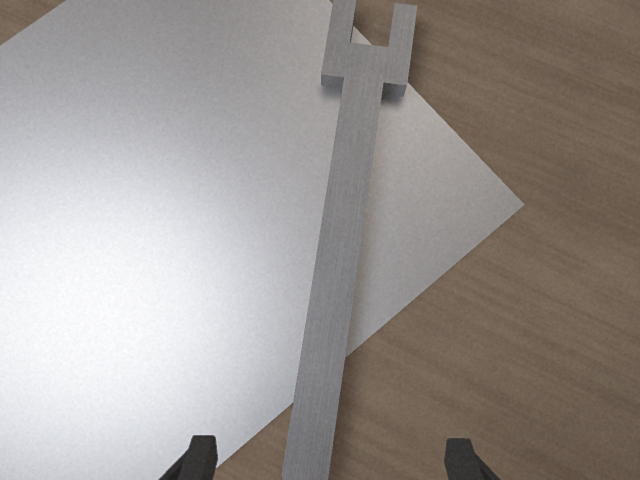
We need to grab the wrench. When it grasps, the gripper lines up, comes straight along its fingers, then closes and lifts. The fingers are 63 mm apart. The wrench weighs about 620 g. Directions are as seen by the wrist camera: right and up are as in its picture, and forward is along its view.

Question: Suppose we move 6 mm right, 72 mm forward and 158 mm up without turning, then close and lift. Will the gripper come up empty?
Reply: Yes.
